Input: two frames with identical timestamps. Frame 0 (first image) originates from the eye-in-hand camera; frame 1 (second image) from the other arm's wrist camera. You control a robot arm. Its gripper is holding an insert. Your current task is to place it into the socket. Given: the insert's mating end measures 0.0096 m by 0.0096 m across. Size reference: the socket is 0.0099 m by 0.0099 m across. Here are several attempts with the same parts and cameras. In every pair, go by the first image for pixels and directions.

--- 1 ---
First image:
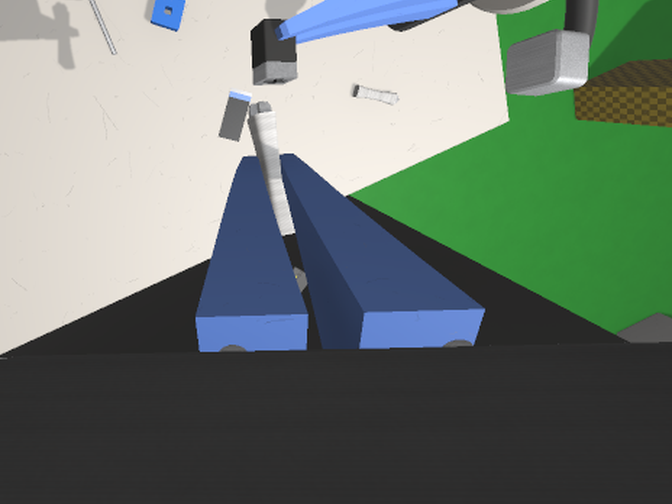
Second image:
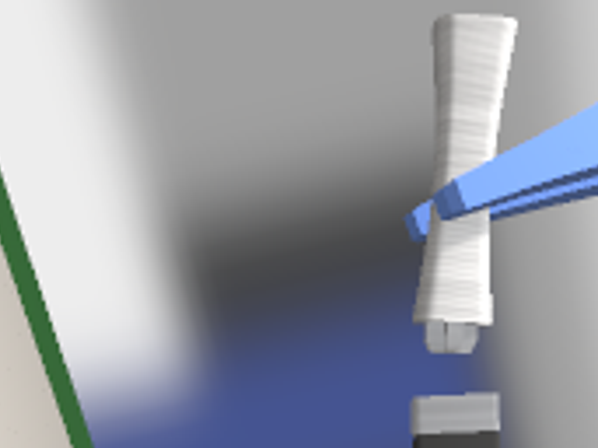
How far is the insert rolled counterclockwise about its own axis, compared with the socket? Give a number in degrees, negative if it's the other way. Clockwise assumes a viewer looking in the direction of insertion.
6

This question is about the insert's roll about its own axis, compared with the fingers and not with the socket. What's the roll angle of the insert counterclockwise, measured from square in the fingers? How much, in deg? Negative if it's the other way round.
-14

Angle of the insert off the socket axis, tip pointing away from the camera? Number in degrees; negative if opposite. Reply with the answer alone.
3

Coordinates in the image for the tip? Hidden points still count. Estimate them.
(258, 103)

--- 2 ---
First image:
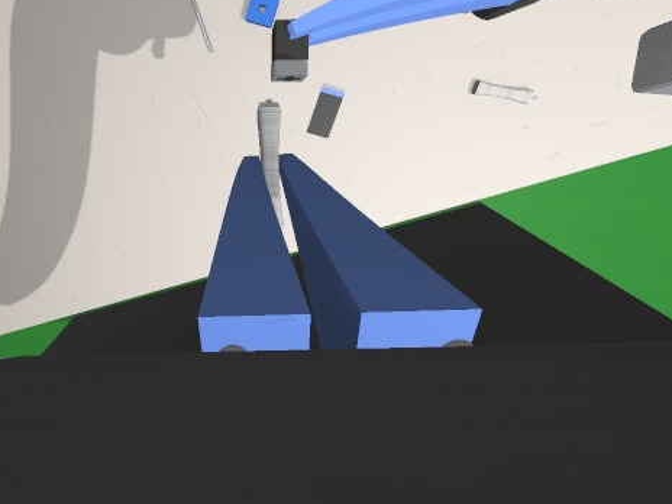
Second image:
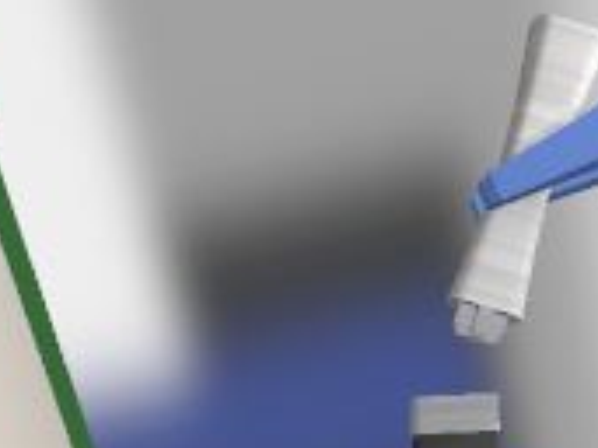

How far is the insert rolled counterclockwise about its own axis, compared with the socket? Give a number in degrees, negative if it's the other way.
3

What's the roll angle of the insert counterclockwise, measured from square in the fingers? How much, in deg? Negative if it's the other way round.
2

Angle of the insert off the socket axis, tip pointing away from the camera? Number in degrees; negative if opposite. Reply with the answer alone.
19

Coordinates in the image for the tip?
(268, 103)

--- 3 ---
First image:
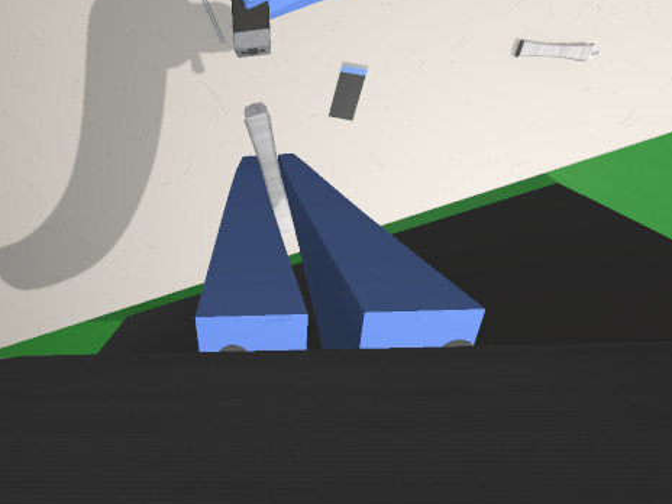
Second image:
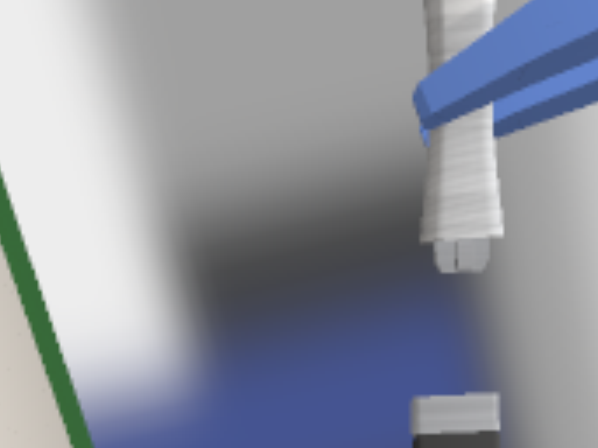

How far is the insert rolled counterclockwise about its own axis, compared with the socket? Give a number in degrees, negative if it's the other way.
4

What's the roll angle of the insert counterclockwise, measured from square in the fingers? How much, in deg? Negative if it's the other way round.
12

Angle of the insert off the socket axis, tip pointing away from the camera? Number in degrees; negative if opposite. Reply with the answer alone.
1

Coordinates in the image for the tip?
(253, 104)

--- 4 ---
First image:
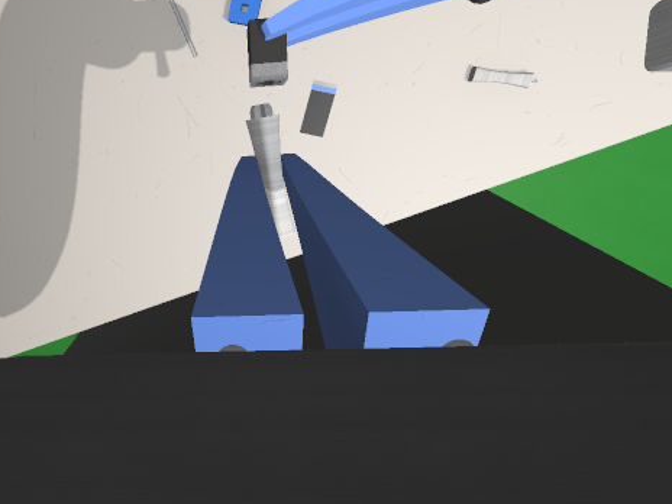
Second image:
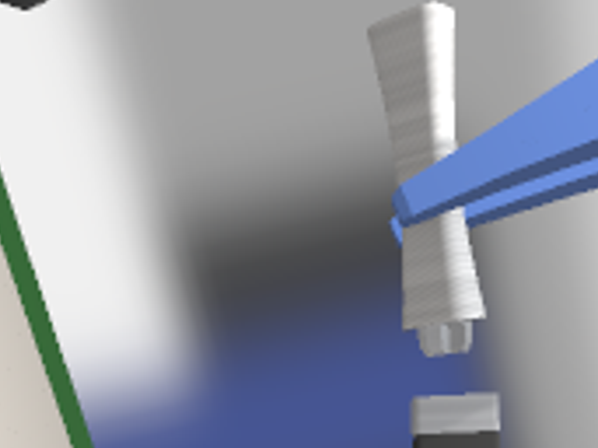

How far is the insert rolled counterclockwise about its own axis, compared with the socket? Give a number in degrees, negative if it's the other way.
-32

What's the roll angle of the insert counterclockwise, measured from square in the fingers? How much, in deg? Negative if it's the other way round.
-32

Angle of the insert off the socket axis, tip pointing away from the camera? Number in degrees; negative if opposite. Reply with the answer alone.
-6

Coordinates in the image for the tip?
(260, 104)

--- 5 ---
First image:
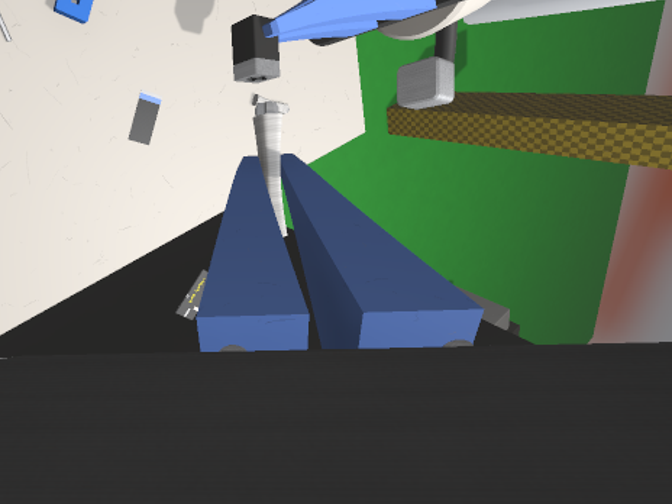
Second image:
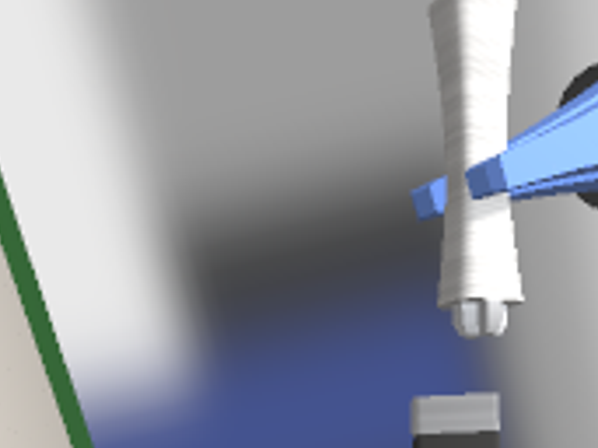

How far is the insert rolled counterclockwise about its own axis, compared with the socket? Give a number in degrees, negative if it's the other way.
28

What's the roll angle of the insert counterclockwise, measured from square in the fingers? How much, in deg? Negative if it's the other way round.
-12

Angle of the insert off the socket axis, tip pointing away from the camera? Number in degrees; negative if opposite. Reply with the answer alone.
0

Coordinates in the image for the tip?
(266, 102)

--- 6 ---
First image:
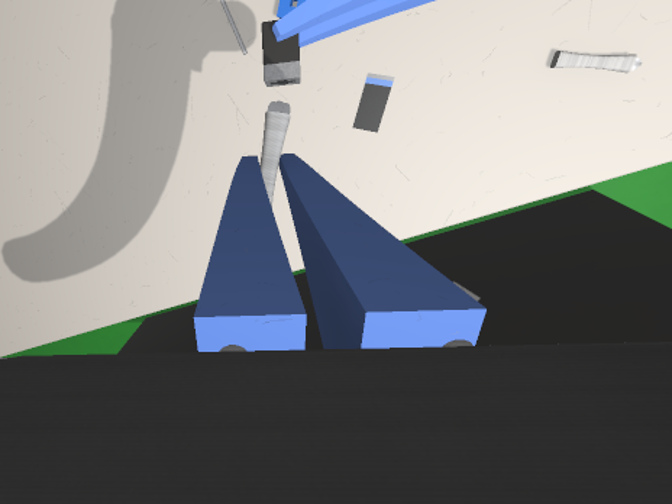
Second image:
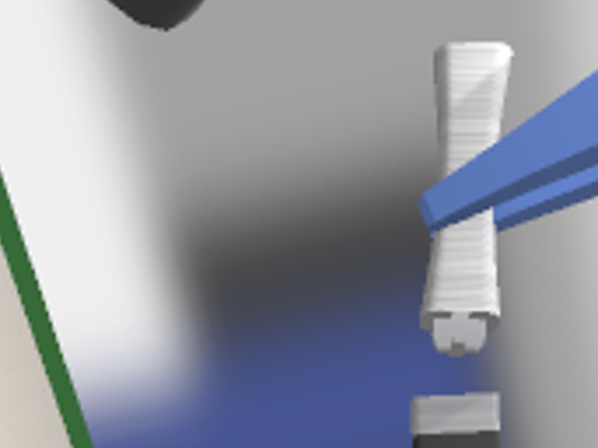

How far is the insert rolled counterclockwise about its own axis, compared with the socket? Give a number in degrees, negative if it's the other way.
-2

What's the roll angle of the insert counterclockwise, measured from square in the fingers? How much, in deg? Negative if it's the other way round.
8

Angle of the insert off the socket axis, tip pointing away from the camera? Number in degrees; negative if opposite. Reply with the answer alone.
5

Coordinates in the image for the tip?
(280, 102)
